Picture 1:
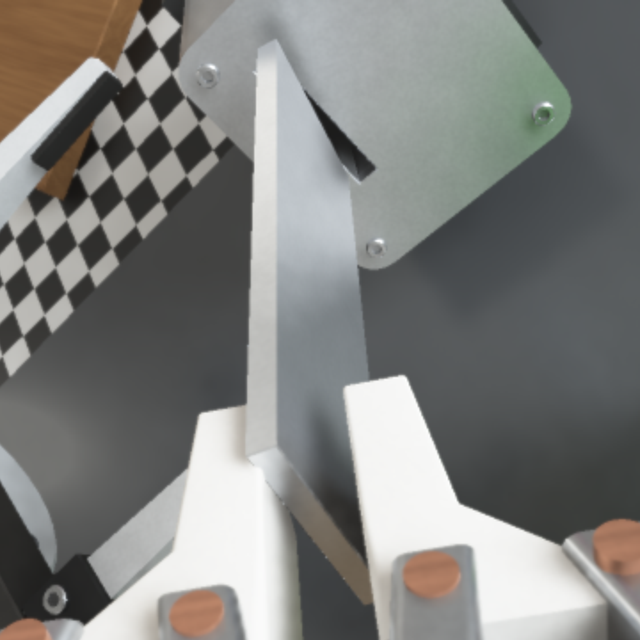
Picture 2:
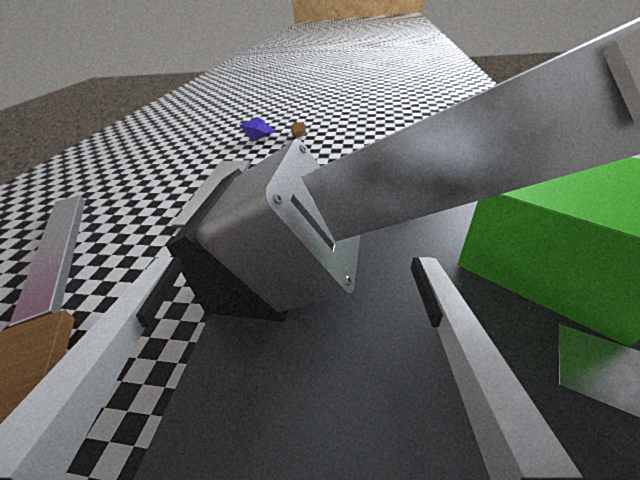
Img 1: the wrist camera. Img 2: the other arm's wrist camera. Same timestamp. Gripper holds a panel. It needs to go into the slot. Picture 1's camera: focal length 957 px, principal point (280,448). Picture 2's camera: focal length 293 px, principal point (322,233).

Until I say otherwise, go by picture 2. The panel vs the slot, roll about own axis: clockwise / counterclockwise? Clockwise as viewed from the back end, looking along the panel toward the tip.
Clockwise

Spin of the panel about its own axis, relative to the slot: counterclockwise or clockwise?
Clockwise

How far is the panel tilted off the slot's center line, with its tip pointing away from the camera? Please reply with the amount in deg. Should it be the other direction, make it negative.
4

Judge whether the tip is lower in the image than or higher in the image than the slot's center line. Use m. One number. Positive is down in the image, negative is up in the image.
-0.0045

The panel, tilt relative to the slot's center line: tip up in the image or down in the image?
Up

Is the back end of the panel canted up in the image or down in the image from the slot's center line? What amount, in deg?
4° down

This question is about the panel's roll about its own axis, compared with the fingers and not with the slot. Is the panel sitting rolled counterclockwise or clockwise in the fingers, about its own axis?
Counterclockwise

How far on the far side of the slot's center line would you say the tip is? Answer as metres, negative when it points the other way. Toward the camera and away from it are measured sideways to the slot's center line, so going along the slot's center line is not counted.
-0.0018

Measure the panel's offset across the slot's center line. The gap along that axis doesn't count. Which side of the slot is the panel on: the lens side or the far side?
the lens side
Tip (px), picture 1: (305,115)
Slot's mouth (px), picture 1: (318,122)
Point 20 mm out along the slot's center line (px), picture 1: (327,169)
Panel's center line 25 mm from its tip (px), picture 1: (308,189)
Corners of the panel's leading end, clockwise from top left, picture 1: (257,48), (276,38), (348,175), (331,183)
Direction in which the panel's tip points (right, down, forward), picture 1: [0.00, -0.72, 0.70]
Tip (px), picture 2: (320,208)
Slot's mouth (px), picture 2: (314,224)
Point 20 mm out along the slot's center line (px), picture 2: (356,205)
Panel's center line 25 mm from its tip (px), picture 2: (378,187)
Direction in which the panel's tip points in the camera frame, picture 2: [-0.81, 0.25, 0.53]
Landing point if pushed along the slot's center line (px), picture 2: (307,214)
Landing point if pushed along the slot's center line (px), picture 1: (302,101)

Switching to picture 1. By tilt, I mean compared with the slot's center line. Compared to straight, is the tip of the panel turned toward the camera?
Yes

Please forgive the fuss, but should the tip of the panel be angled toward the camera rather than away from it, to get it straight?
No
